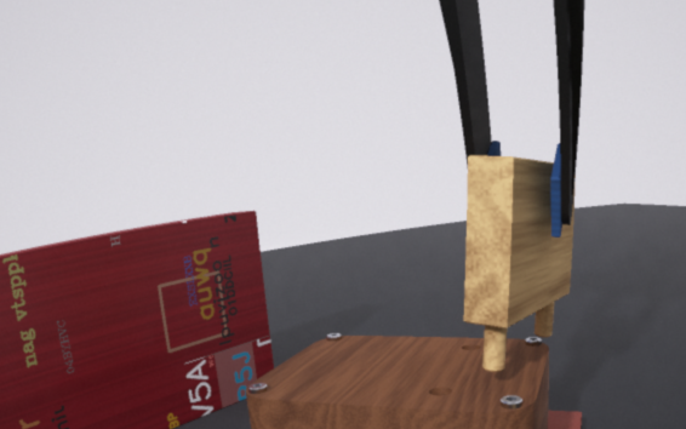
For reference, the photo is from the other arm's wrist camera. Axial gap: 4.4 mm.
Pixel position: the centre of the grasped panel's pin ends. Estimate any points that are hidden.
(520, 350)

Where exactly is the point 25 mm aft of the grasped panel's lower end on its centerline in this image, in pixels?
(526, 262)

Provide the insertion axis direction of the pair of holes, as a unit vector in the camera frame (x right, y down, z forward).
[0.08, 0.96, 0.29]

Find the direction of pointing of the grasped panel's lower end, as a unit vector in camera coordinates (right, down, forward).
[0.00, 0.96, 0.29]

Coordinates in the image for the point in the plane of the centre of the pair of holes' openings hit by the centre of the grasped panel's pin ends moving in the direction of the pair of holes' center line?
(520, 365)

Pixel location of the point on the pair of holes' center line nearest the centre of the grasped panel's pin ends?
(456, 352)

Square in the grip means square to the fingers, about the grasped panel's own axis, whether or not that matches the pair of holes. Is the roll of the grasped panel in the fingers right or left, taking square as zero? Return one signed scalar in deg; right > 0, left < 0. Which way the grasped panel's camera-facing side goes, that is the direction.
-12

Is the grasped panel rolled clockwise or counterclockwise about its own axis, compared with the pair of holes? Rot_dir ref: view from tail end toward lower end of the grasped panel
clockwise

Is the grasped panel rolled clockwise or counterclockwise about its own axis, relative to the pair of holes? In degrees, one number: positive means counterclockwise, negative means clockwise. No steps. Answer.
-14

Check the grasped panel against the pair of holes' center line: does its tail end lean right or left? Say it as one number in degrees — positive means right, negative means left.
4

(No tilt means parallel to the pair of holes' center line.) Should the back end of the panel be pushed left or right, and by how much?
Left, 4°
